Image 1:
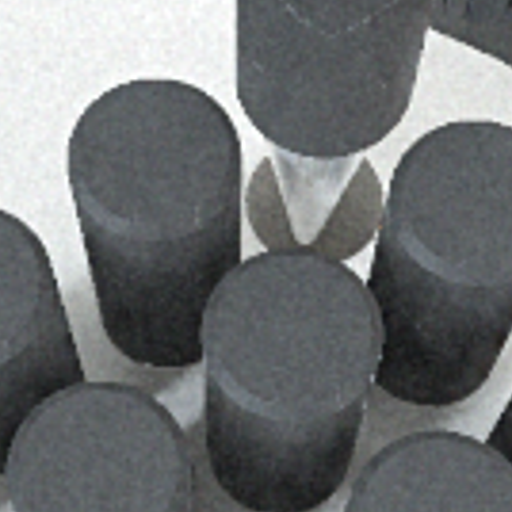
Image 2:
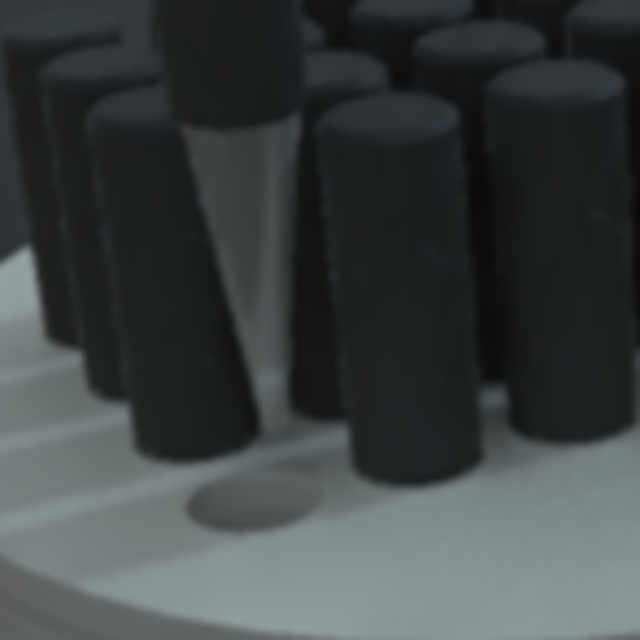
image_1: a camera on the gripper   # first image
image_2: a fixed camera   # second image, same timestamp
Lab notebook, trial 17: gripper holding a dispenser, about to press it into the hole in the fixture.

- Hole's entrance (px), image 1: [314, 201]
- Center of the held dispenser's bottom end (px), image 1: [305, 233]
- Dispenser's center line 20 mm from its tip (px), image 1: [314, 153]
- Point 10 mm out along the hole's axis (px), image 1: [319, 164]
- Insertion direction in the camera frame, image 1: [0.03, 0.29, 0.96]
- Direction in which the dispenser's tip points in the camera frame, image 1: [0.03, 0.29, 0.96]
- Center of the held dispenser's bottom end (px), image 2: [275, 425]
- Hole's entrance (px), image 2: [254, 500]
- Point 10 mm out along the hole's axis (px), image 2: [244, 414]
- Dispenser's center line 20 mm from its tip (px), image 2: [254, 248]
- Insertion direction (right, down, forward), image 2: [0.09, 0.91, 0.42]
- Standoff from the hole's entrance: 6.1 mm
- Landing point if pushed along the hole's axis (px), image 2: [281, 476]
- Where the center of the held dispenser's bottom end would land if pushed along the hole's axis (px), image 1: [303, 253]

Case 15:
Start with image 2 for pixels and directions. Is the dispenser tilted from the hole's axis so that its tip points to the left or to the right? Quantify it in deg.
0°

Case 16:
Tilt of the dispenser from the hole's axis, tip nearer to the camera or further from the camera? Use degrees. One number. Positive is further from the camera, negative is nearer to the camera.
0

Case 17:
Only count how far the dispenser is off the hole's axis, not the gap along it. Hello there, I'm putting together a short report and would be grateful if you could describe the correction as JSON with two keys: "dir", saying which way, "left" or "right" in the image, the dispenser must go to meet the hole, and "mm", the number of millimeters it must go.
{"dir": "left", "mm": 3.1}

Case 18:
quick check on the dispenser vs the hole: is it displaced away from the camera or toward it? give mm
away from the camera, 5.0 mm
